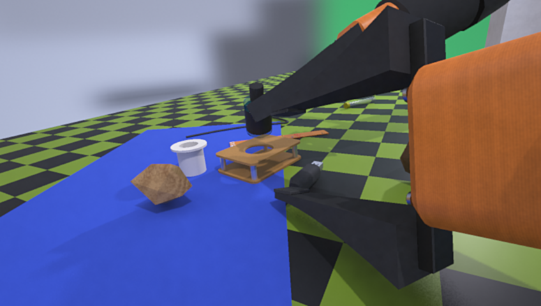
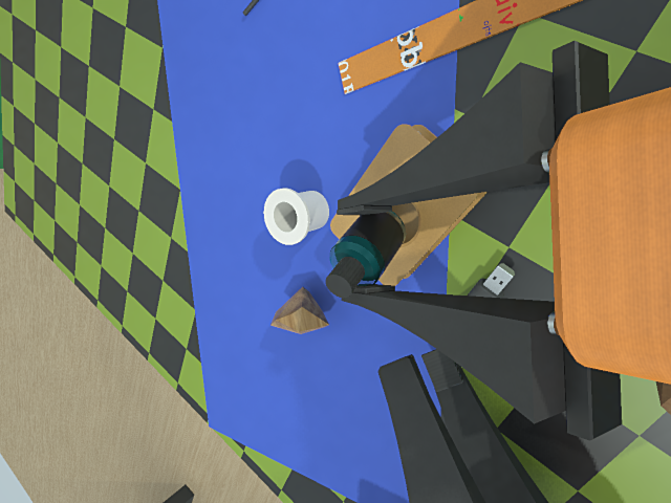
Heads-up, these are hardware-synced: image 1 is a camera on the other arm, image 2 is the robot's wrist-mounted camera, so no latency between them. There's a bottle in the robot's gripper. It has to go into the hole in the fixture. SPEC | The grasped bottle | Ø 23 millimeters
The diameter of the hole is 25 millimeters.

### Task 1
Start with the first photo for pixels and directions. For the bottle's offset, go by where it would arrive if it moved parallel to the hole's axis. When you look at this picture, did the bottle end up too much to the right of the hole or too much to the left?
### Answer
right

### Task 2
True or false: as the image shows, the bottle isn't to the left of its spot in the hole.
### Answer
True

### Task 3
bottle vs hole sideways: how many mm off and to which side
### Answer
2.3 mm, right

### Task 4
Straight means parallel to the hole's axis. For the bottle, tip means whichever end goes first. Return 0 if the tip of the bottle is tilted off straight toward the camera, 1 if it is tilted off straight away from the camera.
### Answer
1

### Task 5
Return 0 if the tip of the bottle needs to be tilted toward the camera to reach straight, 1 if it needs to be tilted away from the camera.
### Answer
0

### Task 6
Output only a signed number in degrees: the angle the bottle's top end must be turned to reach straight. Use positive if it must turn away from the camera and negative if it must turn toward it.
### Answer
21
